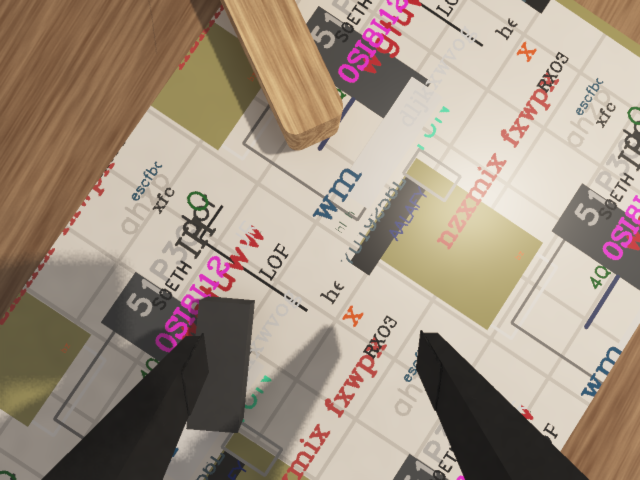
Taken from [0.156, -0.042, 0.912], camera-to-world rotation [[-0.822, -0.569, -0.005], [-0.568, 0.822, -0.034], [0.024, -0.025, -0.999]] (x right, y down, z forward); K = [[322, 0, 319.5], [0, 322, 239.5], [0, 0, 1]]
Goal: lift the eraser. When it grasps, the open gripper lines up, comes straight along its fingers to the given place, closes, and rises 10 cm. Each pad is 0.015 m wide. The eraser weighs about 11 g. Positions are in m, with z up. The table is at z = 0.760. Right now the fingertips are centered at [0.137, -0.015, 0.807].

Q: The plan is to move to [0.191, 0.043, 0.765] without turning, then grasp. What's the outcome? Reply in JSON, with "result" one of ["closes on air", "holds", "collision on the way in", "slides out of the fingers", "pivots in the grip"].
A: {"result": "collision on the way in"}

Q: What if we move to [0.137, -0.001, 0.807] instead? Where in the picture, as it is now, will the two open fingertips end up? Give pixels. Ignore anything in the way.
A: [181, 389] and [393, 385]

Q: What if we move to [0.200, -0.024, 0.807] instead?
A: [60, 218] and [273, 217]

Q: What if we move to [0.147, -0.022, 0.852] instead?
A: [104, 368] and [474, 362]

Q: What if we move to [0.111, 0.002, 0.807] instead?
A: [241, 443] and [453, 438]

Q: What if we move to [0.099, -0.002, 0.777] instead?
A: [288, 405] and [450, 402]

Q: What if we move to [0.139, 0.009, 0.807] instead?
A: [157, 413] and [370, 408]
